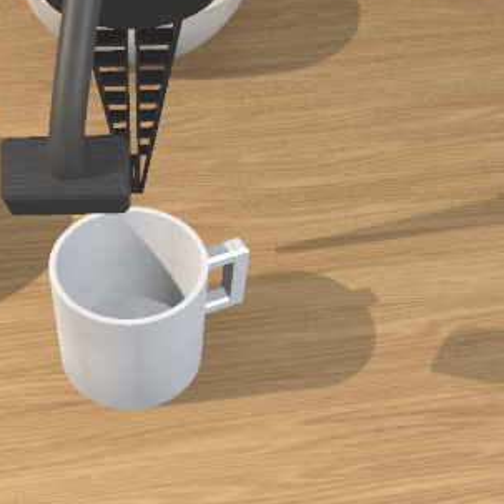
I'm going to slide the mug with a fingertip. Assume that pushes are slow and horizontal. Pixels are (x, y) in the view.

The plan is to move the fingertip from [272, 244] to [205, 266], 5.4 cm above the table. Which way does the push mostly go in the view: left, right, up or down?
left

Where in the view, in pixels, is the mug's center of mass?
[139, 313]

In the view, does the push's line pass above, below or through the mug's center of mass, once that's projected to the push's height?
Through it

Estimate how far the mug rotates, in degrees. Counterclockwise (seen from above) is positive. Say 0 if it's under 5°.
0
